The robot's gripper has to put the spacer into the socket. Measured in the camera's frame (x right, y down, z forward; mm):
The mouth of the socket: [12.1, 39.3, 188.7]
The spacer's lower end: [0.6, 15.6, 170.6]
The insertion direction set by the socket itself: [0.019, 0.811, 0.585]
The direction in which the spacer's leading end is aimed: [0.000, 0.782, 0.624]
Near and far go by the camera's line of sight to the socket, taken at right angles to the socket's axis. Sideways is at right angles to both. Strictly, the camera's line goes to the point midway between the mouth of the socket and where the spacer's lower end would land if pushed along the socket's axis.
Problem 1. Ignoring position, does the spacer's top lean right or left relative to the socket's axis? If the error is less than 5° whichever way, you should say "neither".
neither
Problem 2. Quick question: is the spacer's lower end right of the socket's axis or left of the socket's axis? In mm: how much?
left, 11 mm
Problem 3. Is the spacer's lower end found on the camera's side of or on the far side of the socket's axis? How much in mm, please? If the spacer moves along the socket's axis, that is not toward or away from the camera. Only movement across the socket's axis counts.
camera's side, 1 mm
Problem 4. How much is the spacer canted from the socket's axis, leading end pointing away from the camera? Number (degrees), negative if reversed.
3
